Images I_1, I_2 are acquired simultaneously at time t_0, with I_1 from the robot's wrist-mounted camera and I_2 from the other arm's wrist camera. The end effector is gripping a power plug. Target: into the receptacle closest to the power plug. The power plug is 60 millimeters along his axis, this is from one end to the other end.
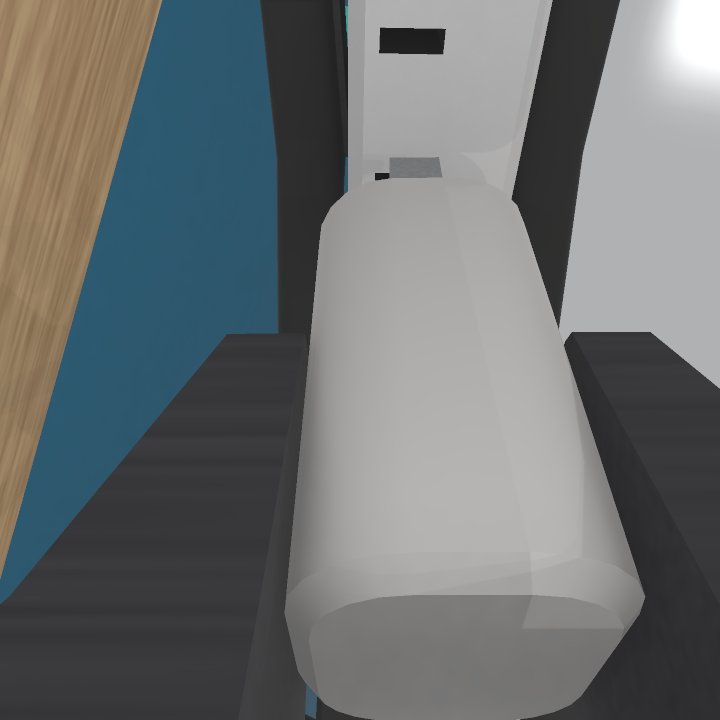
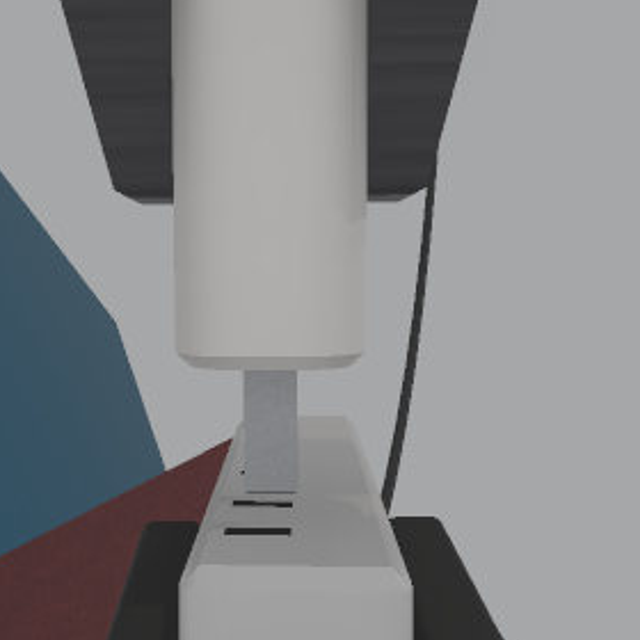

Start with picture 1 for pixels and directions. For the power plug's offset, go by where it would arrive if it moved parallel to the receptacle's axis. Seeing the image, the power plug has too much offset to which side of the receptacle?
The right
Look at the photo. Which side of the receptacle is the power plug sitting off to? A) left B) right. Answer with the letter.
B
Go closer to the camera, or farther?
Farther.
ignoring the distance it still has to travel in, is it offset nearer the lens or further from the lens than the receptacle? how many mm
nearer the lens, 4.7 mm
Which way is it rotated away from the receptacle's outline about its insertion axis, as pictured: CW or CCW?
CCW
